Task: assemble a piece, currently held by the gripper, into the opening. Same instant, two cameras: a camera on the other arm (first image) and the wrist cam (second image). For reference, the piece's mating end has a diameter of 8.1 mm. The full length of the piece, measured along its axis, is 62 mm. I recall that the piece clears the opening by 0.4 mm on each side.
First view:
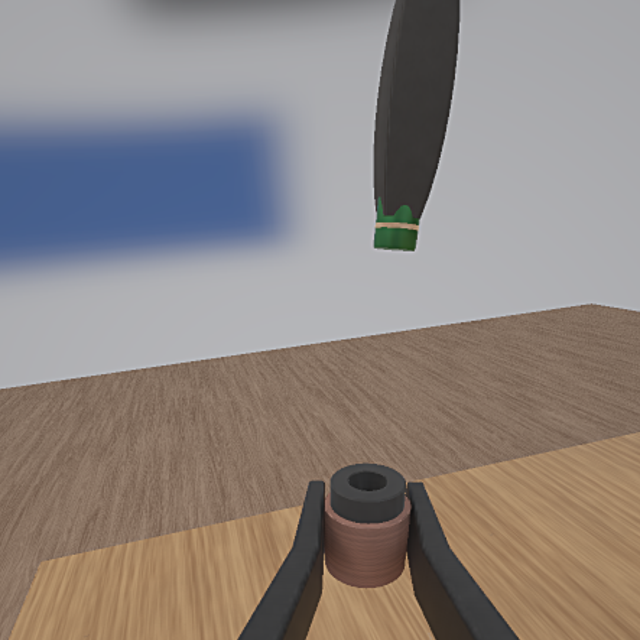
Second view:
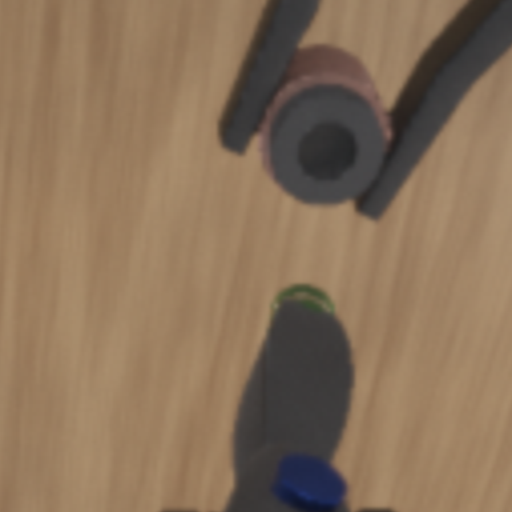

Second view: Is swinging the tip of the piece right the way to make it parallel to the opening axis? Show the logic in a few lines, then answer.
Tip at (302, 312)
30 mm back along its center line: (288, 441)
If it were straight, that would be at (321, 432)
The difference has a component of 34.3 px left
At about 9.59 px/mm, that's 34.3 / 9.59 = 3.6 mm
Its back end leans asin(3.6 / 30) = 7° that way, so its tip points right
Final answer: No

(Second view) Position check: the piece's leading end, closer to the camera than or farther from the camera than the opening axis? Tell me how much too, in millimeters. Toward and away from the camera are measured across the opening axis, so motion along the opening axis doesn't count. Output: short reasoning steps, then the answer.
The second view: tip at (302, 312), opening at (327, 152)
The first view: tip at (394, 249), opening at (367, 480)
Let g be the gap along the axis, d the offset away from the second view's camera, and s the offset to the right in the second view
s ≈ -7.8 mm
In the second view it looks 17.5 mm out along the axis: 0.32 g + 0.95 d + 0.06 s = 17.5
In the first view it looks 44.2 mm out along the axis: 0.87 g + 0.35 d - 0.35 s = 44.2
Solving: g = 46.3 mm, d = 3.3 mm
Final answer: Farther, 3.3 mm
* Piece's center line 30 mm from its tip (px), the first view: (420, 39)
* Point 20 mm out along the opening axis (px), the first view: (371, 396)
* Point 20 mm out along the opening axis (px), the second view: (339, 197)
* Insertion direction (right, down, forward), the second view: [0.04, -0.57, 0.82]
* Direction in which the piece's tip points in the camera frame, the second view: [0.15, -0.60, 0.79]
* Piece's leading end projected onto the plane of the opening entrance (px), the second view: (281, 186)
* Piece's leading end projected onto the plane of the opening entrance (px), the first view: (381, 464)

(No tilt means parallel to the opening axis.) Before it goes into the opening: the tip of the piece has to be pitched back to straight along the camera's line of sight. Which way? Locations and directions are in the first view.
Away from the lens

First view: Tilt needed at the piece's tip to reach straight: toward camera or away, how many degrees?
Away, 5°
